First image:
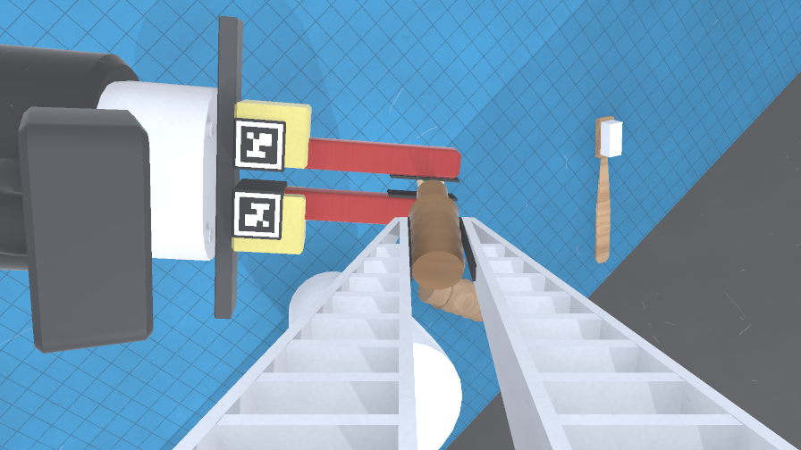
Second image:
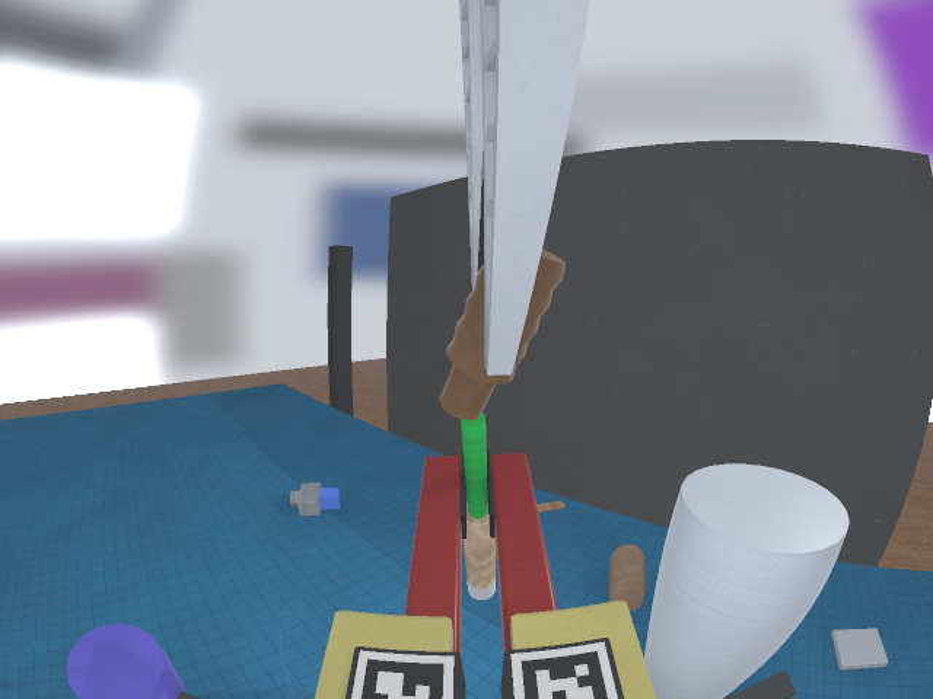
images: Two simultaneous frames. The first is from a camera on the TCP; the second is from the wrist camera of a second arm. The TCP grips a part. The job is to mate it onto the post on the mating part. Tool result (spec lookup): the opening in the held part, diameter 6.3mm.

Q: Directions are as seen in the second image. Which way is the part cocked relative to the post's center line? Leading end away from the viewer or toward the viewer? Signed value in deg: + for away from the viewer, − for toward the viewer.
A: -2

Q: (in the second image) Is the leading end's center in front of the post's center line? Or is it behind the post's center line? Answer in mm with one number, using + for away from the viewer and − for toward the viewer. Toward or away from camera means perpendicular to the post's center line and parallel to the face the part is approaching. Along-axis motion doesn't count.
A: -1.5

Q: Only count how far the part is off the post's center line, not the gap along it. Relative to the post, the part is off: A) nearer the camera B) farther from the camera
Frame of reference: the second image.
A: A

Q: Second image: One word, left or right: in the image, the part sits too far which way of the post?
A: left

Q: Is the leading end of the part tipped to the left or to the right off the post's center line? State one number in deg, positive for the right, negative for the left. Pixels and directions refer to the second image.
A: -24

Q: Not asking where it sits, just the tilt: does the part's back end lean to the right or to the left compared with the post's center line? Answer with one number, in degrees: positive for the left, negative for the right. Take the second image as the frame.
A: -24

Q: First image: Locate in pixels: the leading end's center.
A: (432, 192)

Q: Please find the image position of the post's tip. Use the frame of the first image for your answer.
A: (435, 198)

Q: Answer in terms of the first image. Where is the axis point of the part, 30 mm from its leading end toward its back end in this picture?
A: (436, 252)

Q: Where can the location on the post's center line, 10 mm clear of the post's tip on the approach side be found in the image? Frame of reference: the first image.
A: (436, 204)

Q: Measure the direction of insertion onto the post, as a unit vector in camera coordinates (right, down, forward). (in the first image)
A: [0.01, -0.23, 0.97]

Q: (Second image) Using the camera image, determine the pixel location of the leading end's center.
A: (460, 406)

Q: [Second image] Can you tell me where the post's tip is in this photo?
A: (473, 418)

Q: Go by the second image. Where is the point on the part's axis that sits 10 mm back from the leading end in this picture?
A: (476, 370)

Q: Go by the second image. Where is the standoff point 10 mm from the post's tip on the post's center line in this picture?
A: (471, 382)

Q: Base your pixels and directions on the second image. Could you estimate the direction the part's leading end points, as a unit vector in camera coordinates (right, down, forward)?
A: [-0.36, 0.84, 0.41]

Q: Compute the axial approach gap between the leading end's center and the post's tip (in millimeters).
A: 4.8 mm

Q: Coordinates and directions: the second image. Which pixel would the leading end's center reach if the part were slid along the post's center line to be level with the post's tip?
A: (461, 422)

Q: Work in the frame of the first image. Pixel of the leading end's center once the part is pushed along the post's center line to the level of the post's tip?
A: (431, 189)

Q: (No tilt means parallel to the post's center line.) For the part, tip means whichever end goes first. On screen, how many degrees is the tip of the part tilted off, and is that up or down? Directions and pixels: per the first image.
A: 24°, up

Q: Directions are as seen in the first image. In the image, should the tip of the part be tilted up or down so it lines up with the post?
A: down

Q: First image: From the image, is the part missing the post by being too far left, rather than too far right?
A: Yes

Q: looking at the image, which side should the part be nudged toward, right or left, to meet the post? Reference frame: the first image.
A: right
